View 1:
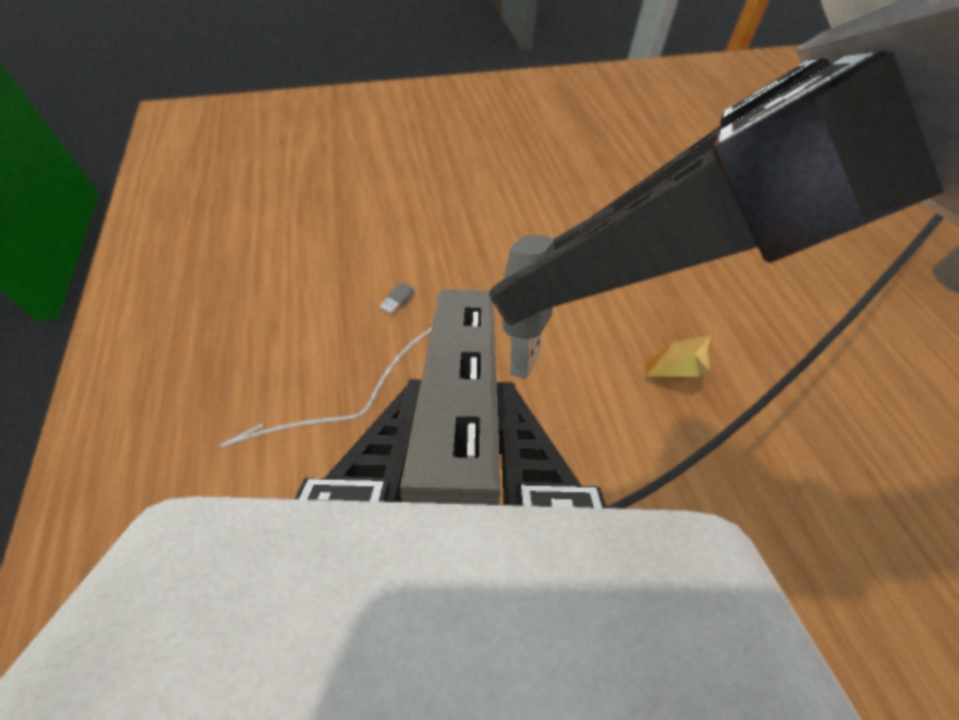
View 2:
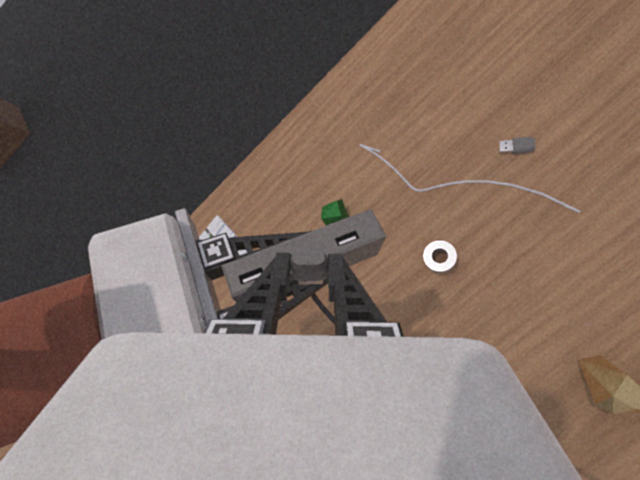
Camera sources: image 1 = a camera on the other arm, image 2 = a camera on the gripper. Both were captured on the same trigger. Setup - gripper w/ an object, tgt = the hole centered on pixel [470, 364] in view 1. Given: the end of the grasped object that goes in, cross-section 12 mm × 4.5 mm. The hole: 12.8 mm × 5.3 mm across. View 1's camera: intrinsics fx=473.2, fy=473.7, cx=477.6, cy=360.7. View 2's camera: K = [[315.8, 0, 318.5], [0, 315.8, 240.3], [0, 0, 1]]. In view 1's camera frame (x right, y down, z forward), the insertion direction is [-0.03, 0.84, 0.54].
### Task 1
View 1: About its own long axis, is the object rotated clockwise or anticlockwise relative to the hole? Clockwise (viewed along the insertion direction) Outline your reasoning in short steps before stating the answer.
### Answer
Across its tip, its midline runs from (517, 363) to (534, 366)
Matched to the hole, that would run from (516, 365) to (534, 365)
So it's rolled about 21° clockwise
Answer: clockwise

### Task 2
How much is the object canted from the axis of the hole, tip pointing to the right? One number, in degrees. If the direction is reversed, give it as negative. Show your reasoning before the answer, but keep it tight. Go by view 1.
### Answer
Tip at (525, 365)
30 mm back along its center line: (532, 249)
If it were straight, that would be at (536, 249)
The difference has a component of 4.8 px to the left
At about 4.59 px/mm, that's 4.8 / 4.59 = 1.0 mm
Its back end leans asin(1.0 / 30) = 2° that way, so its tip points to the right
Answer: 2
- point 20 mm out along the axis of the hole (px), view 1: (472, 291)
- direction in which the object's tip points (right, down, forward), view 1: [0.01, 0.84, 0.53]
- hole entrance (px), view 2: (300, 256)
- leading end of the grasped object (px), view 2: (310, 280)
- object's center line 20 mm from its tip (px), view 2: (309, 265)
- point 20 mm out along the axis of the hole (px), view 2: (298, 241)
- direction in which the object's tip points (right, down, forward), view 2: [0.00, 0.43, 0.90]
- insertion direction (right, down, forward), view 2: [-0.01, 0.40, 0.92]
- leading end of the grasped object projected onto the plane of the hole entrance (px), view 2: (310, 280)
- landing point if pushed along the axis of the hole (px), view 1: (525, 366)

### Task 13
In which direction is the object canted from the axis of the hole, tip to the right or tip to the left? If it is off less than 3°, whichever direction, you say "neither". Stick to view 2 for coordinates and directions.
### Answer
neither
